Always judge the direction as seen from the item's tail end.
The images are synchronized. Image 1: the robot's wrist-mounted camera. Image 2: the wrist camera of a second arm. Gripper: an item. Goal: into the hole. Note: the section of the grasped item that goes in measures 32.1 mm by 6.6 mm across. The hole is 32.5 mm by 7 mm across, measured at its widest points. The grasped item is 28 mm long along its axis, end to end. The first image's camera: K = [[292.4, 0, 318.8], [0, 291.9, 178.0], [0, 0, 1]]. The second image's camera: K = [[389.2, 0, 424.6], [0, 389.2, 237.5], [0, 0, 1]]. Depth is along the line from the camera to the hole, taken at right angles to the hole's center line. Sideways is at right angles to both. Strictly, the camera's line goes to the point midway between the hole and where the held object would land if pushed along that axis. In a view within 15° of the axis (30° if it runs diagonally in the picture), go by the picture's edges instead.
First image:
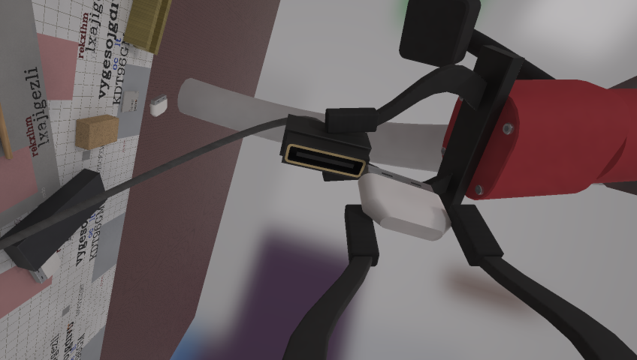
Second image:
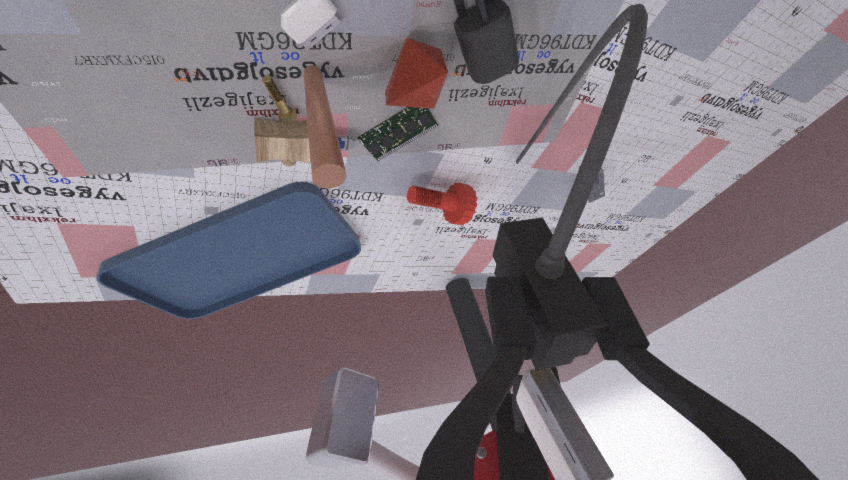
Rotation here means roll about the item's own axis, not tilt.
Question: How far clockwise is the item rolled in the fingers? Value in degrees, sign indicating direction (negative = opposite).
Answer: 21.4
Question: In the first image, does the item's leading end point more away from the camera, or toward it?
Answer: Away
